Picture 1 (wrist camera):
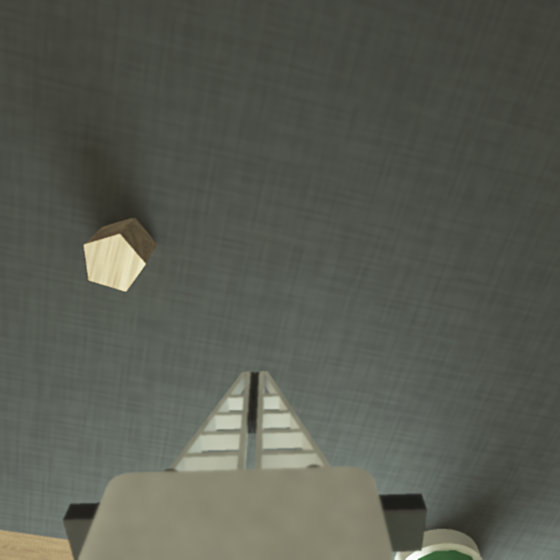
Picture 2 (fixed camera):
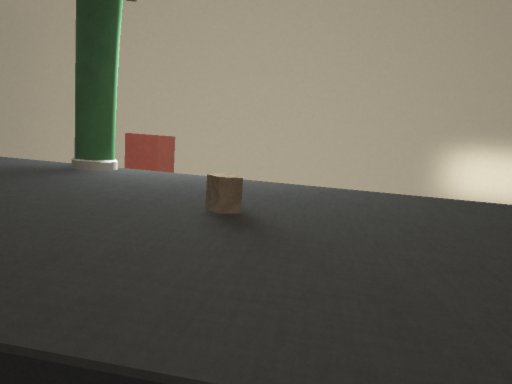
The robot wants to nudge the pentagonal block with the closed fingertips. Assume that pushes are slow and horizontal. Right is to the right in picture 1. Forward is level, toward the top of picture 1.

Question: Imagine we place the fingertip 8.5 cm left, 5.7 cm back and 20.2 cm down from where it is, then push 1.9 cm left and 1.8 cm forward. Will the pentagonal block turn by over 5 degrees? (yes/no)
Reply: yes
